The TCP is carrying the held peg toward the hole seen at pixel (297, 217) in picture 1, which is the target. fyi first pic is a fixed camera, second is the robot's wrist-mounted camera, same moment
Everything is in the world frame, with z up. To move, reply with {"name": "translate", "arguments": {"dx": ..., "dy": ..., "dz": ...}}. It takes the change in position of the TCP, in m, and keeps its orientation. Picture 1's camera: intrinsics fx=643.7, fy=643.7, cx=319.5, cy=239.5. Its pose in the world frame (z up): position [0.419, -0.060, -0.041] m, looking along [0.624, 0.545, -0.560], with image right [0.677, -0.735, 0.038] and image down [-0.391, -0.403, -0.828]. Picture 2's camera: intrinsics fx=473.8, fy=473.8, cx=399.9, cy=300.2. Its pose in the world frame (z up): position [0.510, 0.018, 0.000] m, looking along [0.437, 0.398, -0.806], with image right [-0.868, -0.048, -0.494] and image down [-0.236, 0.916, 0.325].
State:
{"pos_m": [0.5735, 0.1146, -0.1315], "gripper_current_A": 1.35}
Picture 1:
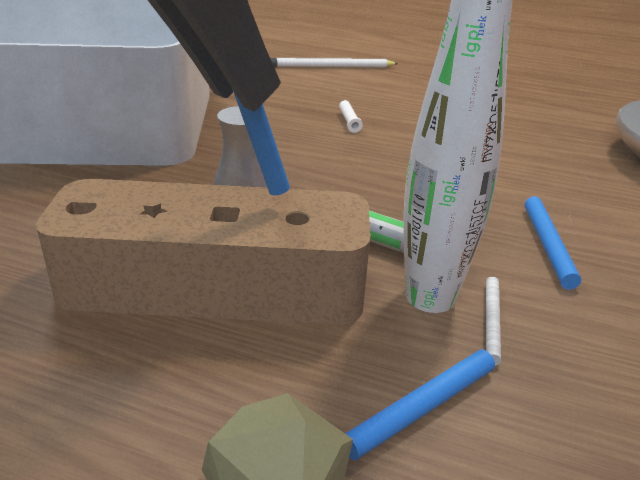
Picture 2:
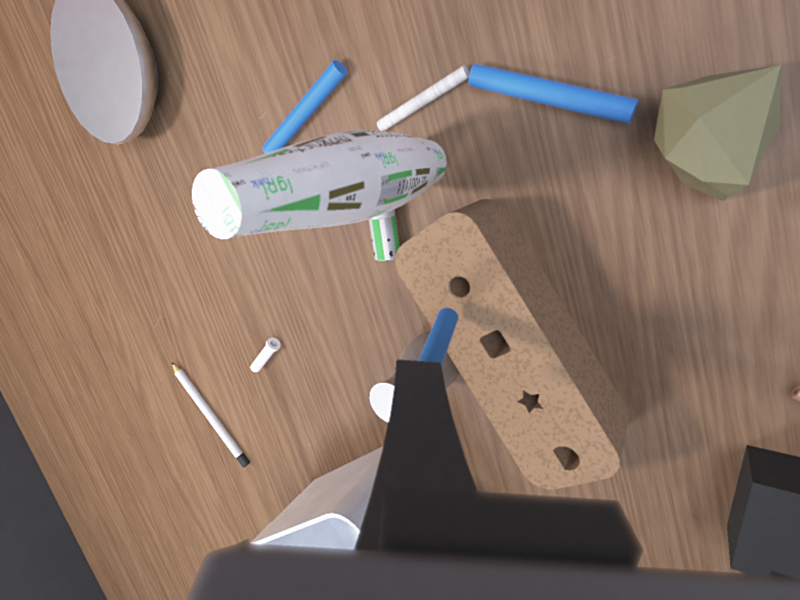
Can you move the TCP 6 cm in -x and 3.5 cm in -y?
{"name": "translate", "arguments": {"dx": -0.0600, "dy": -0.0350, "dz": 0.0000}}

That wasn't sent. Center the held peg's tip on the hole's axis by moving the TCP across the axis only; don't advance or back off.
{"name": "translate", "arguments": {"dx": -0.0003, "dy": -0.0107, "dz": 0.0000}}
